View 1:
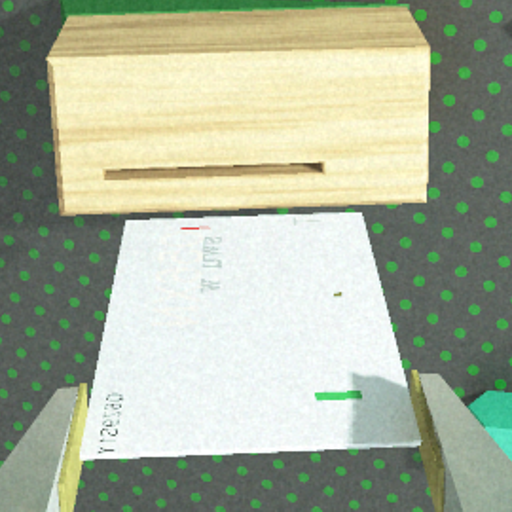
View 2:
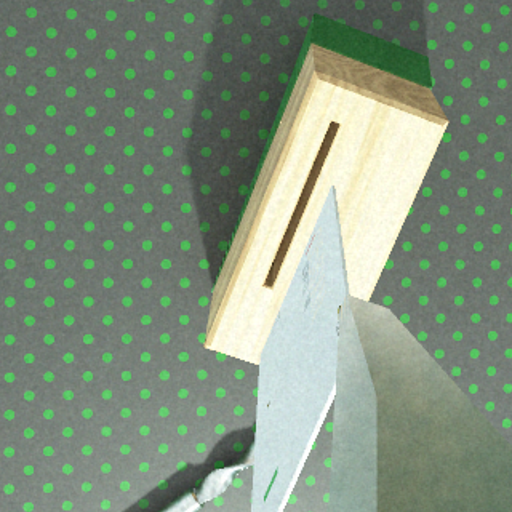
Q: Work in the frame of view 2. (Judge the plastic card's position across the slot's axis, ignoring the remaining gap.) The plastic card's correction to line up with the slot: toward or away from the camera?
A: Toward
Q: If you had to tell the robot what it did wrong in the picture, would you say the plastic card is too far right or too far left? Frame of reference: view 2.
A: I'd say it's too far left.
